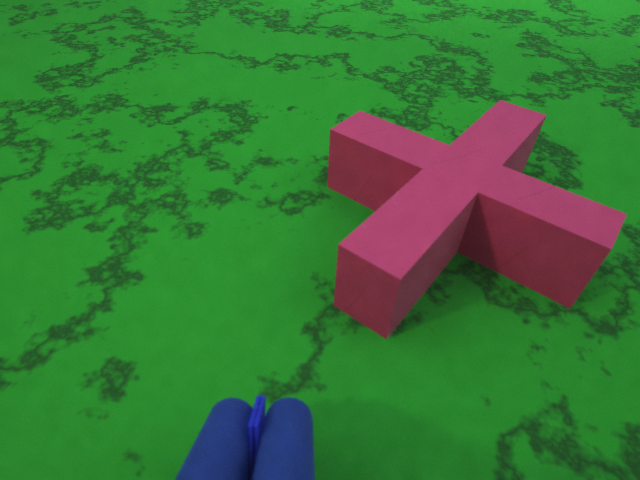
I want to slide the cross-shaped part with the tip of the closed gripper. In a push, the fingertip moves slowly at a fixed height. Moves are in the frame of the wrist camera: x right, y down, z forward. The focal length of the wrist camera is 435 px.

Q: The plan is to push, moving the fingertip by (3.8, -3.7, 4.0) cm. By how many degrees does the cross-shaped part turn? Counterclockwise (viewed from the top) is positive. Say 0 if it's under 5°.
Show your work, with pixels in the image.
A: The push goes from (261, 443) to (395, 270).
In the image, it goes mostly up.
The center of mass is at (453, 198). Projected to the push's height, it's at (451, 203).
The push's line passes through the center of mass.
Pushing up, through the center of mass, slides it with almost no turn.
Answer: 0
